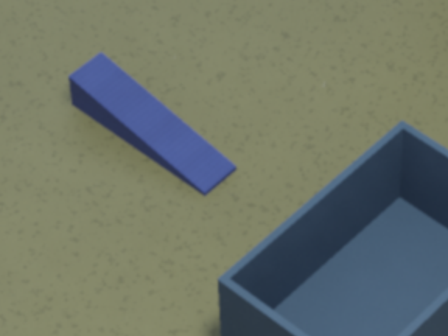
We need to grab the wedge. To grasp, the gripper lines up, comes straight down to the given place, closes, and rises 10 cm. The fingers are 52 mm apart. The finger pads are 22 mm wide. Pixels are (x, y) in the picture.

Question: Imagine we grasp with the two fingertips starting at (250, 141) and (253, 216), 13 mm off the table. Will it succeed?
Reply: No
